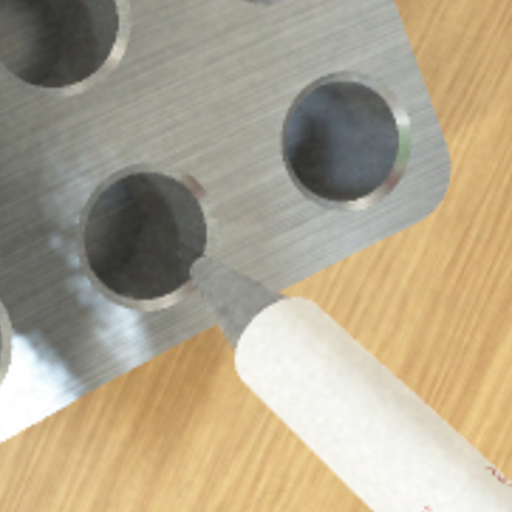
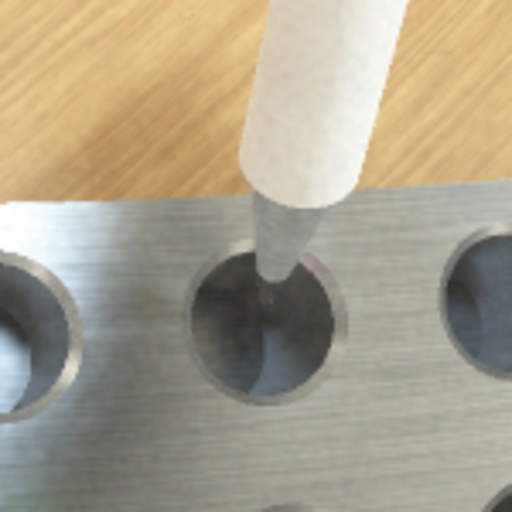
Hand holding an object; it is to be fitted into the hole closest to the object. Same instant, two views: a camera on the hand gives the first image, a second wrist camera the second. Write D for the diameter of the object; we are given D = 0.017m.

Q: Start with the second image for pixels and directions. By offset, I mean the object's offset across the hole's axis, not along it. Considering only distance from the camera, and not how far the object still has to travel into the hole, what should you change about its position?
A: Move it farther from the camera
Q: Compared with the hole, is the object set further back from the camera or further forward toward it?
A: Further forward
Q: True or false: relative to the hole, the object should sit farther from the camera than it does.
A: True
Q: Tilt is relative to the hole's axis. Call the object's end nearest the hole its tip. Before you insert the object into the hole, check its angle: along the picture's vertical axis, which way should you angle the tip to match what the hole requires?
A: Up
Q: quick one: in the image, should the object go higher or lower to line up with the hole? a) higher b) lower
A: b
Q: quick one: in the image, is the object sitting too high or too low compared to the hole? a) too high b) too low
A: a
